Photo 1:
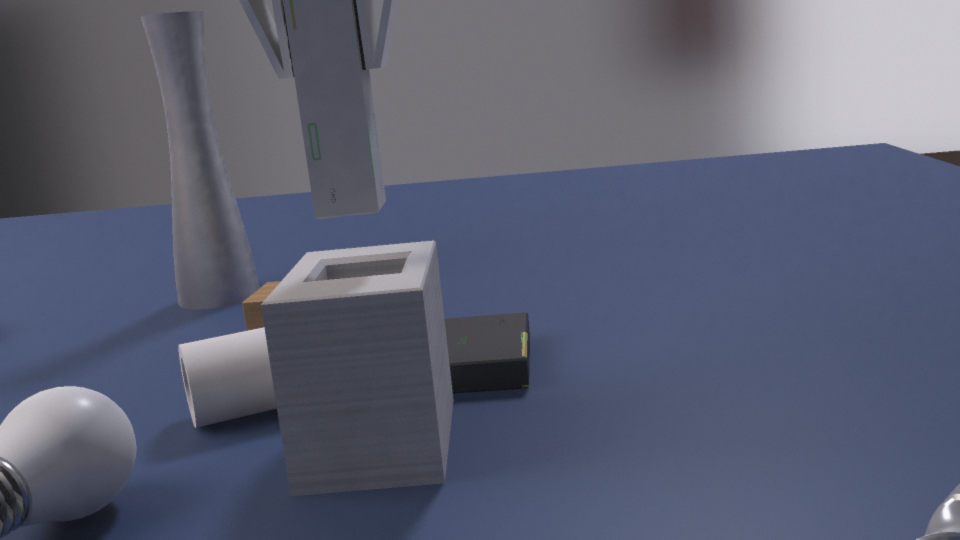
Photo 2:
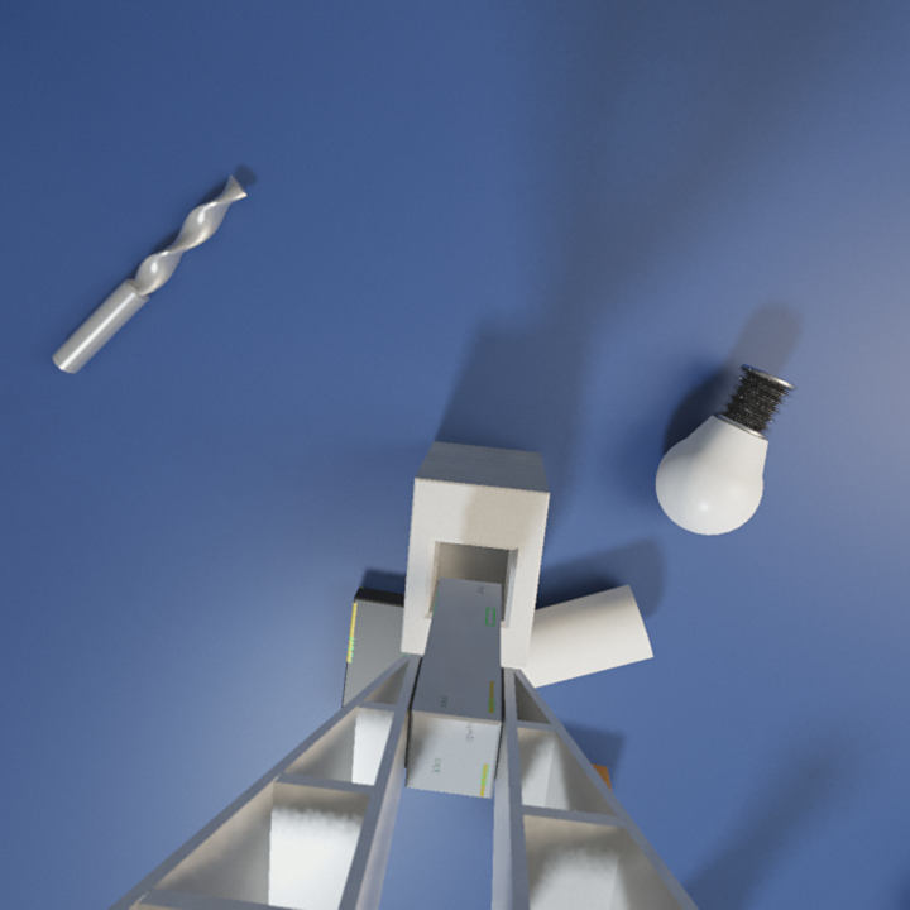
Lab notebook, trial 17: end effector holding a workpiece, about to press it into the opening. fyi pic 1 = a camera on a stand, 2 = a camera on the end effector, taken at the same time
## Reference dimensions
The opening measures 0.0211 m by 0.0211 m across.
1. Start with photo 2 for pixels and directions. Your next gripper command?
It's lined up and straight, so push it straight in.
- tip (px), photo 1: [351, 210]
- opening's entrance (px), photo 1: [360, 265]
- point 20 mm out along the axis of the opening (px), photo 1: [349, 184]
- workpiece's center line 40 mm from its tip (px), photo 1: [328, 41]
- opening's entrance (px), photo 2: [469, 583]
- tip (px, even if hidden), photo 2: [467, 607]
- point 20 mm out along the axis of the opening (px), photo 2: [465, 618]
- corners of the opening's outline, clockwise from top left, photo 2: [434, 542], [513, 551], [504, 623], [427, 614]
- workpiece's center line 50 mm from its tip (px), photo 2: [453, 737]
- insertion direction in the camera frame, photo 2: [0.08, -0.23, 0.97]
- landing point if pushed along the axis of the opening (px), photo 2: [470, 584]
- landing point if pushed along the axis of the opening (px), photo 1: [359, 265]
